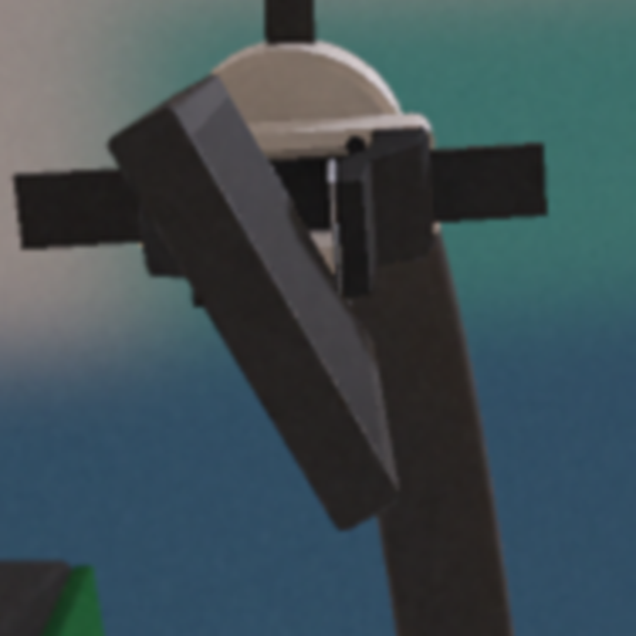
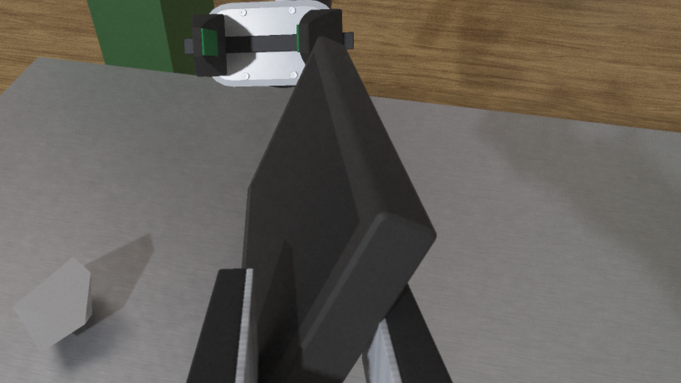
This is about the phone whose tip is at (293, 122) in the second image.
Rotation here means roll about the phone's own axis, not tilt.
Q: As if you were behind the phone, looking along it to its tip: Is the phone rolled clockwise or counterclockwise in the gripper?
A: clockwise

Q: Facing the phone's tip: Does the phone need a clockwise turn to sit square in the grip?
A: yes

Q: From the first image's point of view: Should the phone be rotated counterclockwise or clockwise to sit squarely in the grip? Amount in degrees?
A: 25° clockwise
